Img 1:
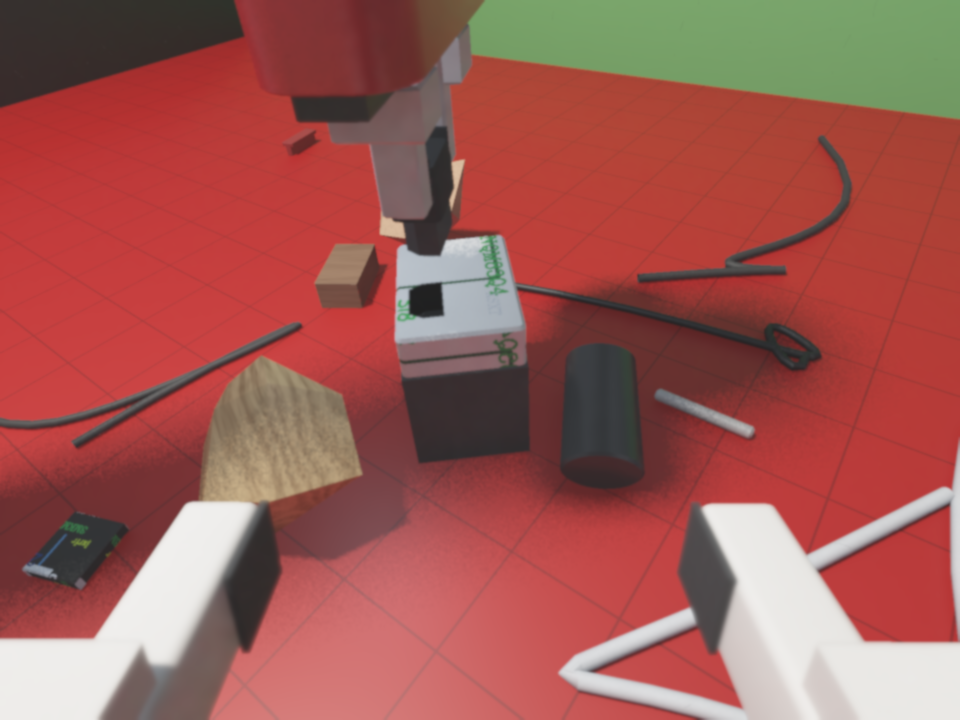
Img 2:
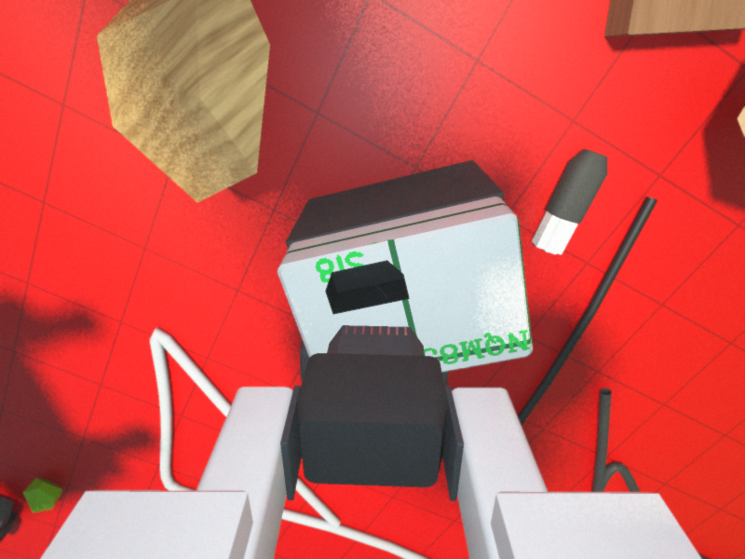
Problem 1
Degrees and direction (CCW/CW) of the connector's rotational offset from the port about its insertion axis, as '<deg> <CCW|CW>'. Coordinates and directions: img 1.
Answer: 14.1 CW
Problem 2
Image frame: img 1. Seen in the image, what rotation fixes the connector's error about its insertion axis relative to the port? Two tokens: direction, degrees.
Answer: anticlockwise 14.1
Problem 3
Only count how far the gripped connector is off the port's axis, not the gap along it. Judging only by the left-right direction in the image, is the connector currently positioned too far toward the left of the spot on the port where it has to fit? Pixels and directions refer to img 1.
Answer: No
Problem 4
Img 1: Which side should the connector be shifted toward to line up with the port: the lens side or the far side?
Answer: the lens side
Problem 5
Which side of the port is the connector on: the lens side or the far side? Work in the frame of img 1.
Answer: the far side
